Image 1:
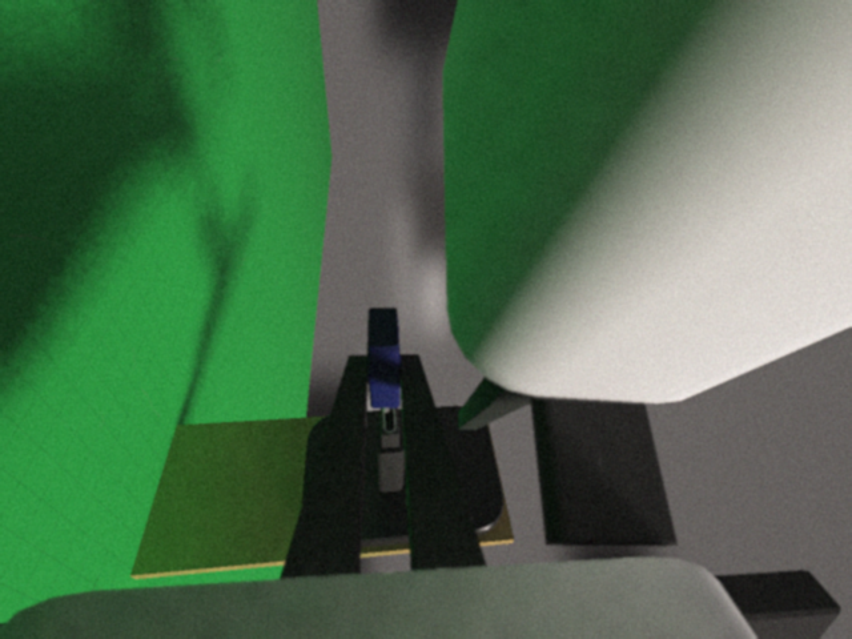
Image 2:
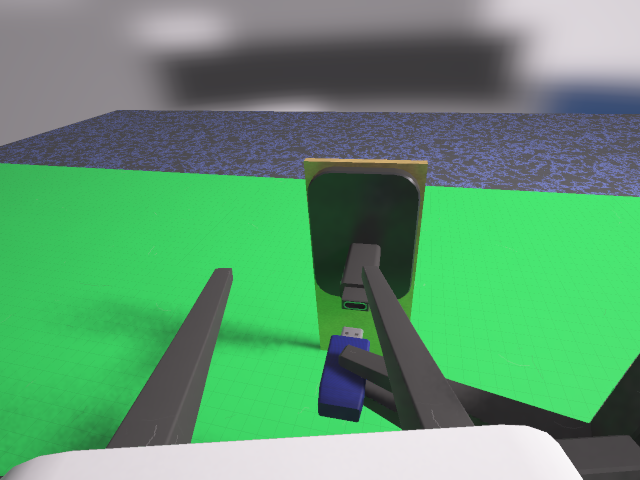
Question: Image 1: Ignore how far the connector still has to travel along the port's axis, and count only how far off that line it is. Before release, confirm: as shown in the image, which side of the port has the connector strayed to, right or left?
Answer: Left
